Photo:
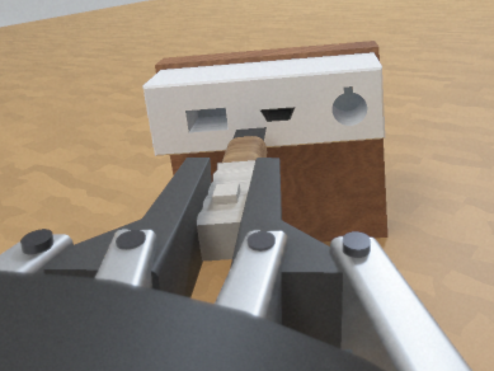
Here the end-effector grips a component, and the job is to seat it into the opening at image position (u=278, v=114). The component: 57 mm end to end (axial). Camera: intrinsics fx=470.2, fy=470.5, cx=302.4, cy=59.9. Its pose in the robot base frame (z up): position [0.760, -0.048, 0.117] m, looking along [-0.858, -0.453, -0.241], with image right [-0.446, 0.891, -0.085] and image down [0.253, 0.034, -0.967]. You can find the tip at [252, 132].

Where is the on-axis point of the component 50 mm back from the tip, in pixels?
[228, 221]

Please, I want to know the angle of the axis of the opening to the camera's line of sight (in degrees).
21 degrees

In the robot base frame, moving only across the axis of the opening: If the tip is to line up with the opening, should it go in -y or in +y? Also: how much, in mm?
+y, 8 mm

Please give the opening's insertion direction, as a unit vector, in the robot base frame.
[-0.90, -0.44, 0.00]

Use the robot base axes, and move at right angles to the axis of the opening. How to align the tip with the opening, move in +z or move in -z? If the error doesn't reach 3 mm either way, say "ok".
+z

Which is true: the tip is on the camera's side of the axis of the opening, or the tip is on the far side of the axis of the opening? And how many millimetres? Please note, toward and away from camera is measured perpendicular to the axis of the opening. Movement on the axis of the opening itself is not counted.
far side, 7 mm

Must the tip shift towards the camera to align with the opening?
yes

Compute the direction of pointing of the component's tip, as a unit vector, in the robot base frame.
[-0.89, -0.45, 0.00]

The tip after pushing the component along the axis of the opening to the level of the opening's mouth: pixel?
[253, 129]

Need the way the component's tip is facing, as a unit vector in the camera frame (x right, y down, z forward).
[0.00, -0.24, 0.97]

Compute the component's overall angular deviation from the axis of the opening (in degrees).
0 degrees
